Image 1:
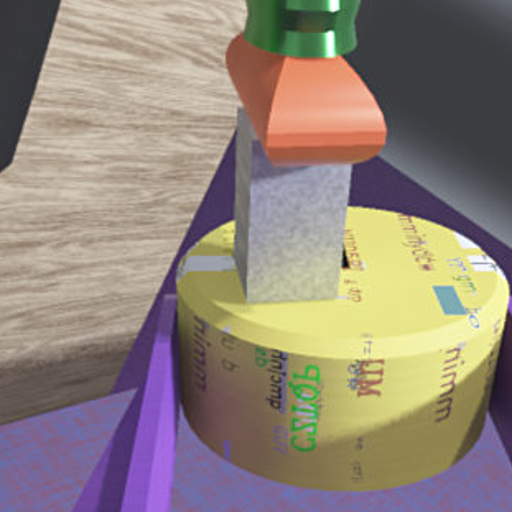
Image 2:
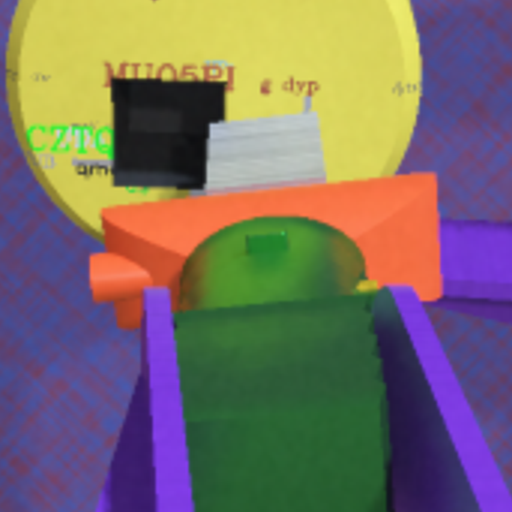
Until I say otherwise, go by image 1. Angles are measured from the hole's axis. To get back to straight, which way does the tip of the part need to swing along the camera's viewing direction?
Toward the camera
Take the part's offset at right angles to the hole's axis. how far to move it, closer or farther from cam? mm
farther, 13.0 mm
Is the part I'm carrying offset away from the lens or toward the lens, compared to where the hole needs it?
It's offset toward the lens.
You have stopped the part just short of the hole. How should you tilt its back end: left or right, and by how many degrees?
Left, 2°
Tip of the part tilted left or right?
Left
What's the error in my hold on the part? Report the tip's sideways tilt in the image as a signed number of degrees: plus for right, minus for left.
-2°
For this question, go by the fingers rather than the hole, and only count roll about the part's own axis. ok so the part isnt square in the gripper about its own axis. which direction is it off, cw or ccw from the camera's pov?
ccw
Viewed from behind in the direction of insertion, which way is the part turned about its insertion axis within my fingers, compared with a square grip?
Anticlockwise
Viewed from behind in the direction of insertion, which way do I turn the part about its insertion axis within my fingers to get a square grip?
Clockwise
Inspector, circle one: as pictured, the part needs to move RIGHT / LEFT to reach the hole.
Right
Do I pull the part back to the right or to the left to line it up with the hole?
right
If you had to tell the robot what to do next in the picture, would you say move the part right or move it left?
I'd say move it right.
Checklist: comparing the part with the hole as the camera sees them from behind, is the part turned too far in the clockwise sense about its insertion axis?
No
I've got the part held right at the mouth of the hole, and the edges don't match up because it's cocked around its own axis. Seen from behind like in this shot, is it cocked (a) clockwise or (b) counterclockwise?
b
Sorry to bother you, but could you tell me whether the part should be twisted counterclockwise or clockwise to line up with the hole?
Clockwise
